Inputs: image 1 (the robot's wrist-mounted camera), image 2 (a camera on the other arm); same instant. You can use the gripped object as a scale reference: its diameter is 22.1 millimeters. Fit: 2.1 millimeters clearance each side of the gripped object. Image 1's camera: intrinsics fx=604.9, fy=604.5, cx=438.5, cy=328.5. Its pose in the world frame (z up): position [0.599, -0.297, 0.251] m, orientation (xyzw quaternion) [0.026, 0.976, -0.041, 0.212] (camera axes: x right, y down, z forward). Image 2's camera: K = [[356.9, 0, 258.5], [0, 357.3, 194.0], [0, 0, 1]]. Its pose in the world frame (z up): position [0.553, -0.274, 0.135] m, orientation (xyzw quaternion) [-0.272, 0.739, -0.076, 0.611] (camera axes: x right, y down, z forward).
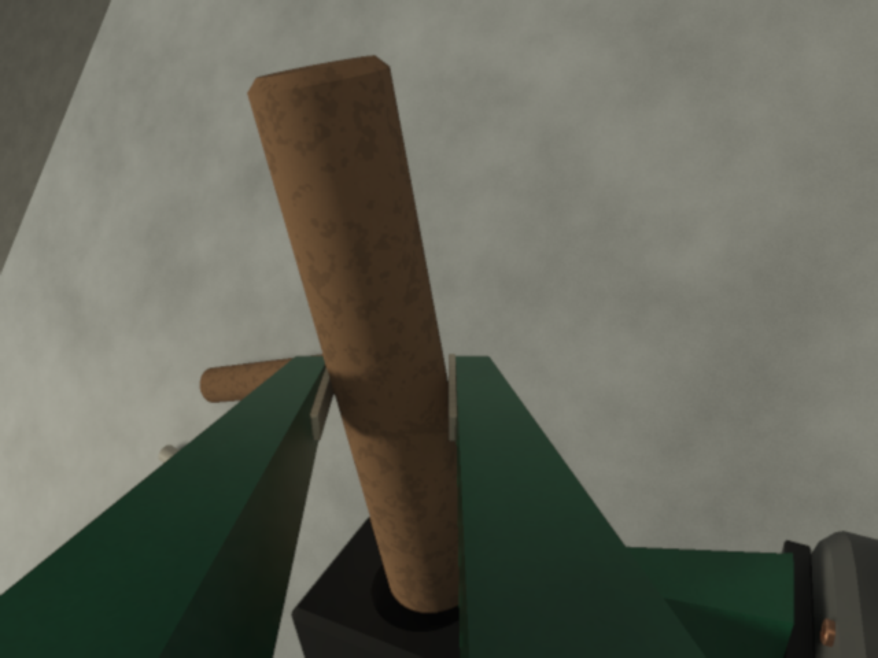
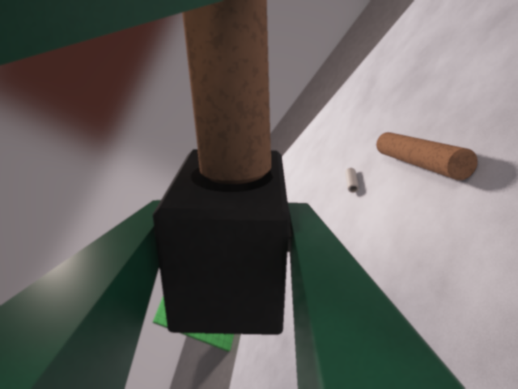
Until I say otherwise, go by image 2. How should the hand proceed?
Swing the gripped object's rear end 3° right, pivoting on its leading end. Shift the gripped object 2.3 mm to the far side. Then slide it straight in.
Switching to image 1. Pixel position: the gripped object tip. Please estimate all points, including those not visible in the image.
x=436, y=576
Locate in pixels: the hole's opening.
x=426, y=582
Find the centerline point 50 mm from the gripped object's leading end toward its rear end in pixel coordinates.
x=395, y=402
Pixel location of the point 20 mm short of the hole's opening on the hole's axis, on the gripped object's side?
x=415, y=518
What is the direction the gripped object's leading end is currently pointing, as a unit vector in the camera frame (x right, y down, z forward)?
[0.16, 0.88, 0.45]
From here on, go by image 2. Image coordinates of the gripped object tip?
x=236, y=172
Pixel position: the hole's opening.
x=232, y=174
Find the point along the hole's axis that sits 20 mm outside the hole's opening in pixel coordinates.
x=230, y=112
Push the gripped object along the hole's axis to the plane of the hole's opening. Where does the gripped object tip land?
x=236, y=177
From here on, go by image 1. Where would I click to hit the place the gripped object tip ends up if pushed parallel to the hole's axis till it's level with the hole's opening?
x=437, y=581
